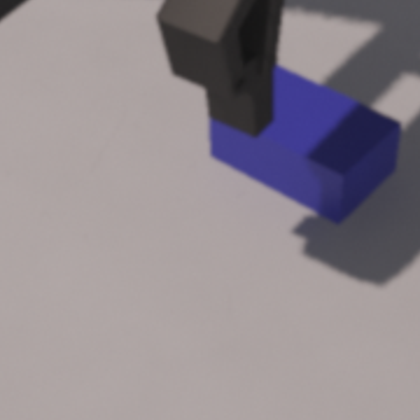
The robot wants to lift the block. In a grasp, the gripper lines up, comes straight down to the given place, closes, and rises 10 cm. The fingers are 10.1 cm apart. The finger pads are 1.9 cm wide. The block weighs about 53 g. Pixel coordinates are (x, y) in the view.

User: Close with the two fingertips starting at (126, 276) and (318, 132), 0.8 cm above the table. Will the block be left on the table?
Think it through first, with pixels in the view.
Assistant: Way in: a finger hits the block at (340, 110).
Answer: Yes.
